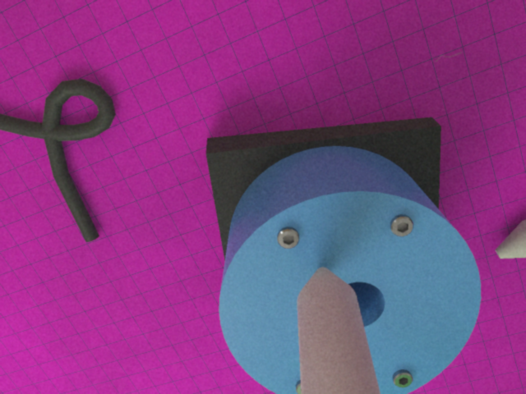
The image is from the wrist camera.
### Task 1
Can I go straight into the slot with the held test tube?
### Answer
No. Swing the held test tube's rear end 2 degrees to the right, pivoting on its tip. Move the held test tube 7 mm to the right and 15 mm away from the viewer. Then slide it straight in.
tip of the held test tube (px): [322, 272]
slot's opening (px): [357, 305]
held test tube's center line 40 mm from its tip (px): [337, 378]
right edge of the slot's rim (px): [384, 298]
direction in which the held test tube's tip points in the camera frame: [0.04, -0.40, 0.91]
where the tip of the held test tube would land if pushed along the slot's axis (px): [322, 270]
